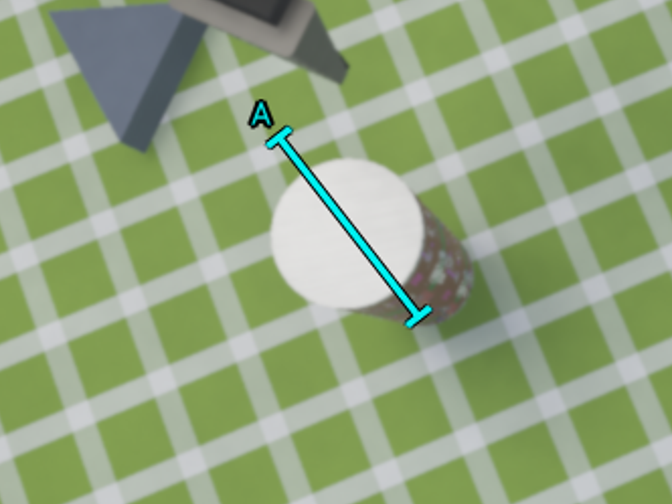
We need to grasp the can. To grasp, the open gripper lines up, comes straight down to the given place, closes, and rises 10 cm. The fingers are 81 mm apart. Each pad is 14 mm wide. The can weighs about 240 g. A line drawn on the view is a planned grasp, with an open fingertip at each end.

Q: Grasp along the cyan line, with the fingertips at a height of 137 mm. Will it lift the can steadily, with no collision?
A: No.
